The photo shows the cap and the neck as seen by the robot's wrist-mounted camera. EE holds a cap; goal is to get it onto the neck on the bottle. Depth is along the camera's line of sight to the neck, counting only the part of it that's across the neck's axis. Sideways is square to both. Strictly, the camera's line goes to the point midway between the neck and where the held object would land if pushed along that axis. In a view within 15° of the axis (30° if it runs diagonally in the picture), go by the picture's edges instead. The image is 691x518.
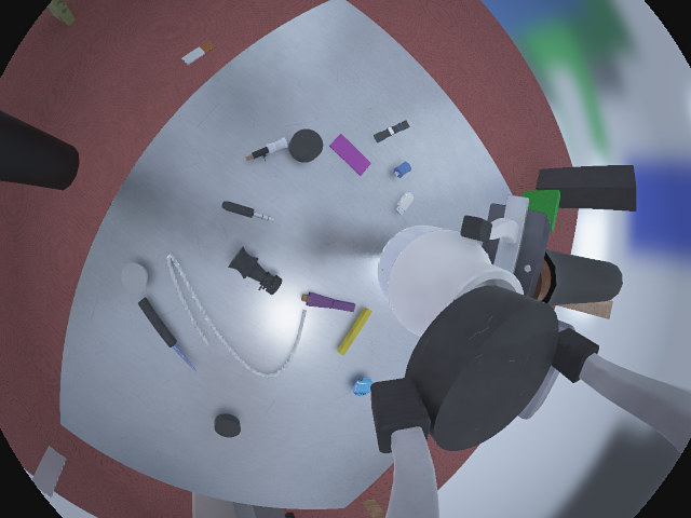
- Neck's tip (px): (487, 320)
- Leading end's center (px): (471, 357)
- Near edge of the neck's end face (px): (459, 292)
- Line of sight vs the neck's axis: 44°
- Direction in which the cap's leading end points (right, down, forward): [-0.23, -0.15, 0.96]
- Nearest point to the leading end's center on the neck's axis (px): (511, 339)
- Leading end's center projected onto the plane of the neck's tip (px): (450, 334)
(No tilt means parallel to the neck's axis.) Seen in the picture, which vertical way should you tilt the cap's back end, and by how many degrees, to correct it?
Down, 8°
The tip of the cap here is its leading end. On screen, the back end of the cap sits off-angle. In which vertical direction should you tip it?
Down
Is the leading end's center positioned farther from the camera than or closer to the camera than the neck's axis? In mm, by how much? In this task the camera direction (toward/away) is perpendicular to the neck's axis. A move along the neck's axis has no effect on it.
Closer, 9.1 mm
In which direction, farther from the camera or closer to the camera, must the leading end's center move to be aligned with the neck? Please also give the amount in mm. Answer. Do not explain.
Farther, 9.1 mm
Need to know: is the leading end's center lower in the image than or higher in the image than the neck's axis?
Lower
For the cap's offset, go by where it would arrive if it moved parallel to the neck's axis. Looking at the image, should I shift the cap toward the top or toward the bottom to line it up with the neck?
Shift it toward the top of the image.
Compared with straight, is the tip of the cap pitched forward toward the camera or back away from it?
The tip is pitched forward toward the camera.
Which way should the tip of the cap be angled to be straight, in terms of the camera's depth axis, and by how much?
Away from the camera, 7°
